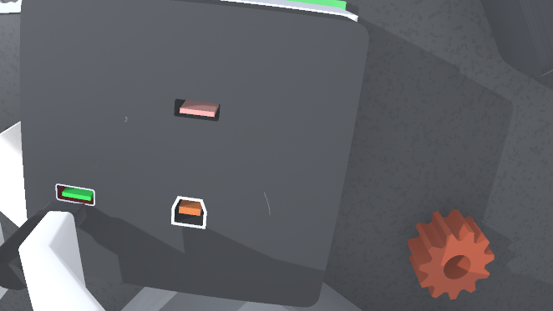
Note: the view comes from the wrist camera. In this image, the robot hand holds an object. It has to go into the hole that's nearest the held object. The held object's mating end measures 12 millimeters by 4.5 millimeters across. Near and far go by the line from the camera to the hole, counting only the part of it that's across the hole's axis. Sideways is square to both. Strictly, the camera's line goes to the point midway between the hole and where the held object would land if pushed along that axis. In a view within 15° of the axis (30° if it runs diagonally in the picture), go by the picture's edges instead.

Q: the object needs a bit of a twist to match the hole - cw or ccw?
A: cw
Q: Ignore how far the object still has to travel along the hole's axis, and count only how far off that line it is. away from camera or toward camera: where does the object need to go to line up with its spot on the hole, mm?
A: toward camera, 4.9 mm
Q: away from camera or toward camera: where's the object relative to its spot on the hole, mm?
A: away from camera, 4.9 mm
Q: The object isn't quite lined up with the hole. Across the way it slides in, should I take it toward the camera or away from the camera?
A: toward
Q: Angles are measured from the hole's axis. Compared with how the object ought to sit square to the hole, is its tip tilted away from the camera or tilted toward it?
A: Away from the camera
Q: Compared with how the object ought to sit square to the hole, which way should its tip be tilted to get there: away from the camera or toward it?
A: Toward it
